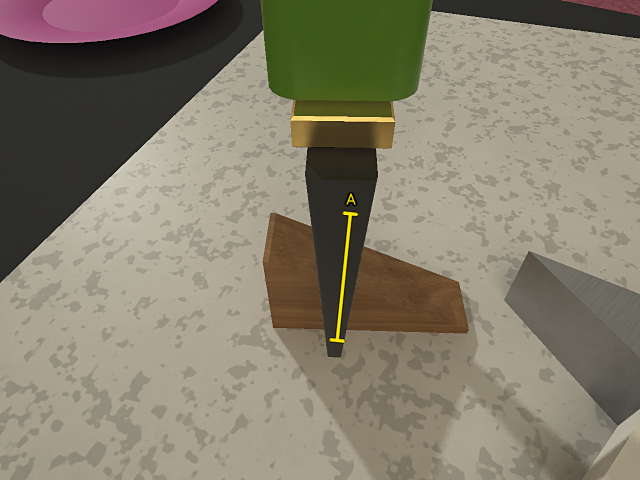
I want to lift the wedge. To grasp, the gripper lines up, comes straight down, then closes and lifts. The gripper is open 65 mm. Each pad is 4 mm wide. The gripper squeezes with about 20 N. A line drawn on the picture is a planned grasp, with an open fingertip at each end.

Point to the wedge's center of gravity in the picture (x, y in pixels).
(342, 285)
